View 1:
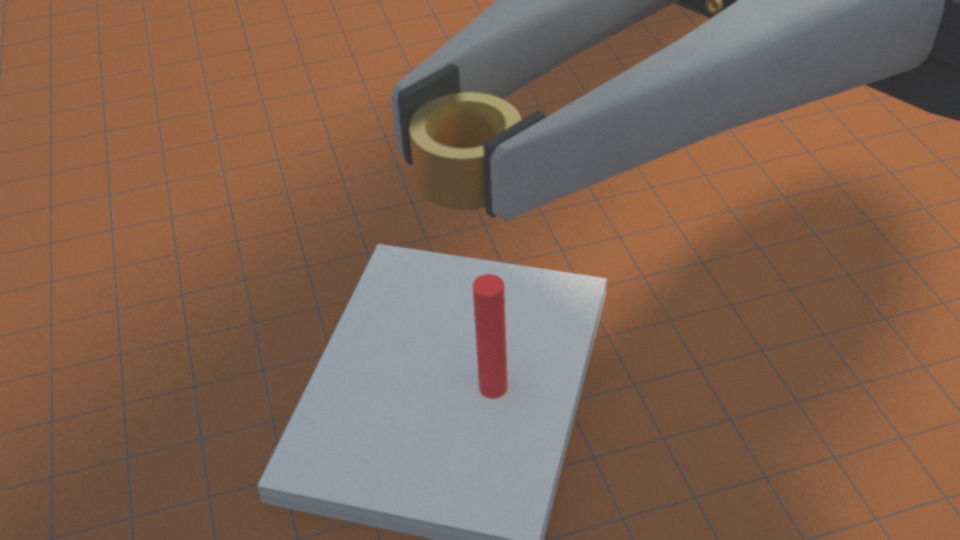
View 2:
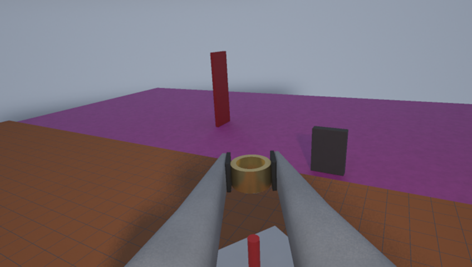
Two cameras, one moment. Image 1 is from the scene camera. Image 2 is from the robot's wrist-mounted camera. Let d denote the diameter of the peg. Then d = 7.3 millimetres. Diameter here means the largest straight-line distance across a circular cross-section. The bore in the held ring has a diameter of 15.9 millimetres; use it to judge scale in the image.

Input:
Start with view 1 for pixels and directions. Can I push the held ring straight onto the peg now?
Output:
Yes. It's lined up and straight, so slide it straight on.
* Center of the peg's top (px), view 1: [488, 284]
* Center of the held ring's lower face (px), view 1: [468, 176]
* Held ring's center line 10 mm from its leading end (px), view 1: [466, 136]
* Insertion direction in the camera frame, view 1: [0.04, 0.73, 0.68]
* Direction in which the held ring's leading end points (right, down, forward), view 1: [0.04, 0.73, 0.69]
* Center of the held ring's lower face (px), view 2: [251, 183]
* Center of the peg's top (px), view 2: [253, 238]
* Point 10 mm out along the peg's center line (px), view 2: [252, 223]
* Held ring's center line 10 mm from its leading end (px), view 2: [250, 167]
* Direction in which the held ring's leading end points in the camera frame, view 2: [0.05, 0.94, 0.32]
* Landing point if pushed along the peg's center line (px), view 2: [253, 233]
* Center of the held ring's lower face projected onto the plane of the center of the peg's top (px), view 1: [475, 293]
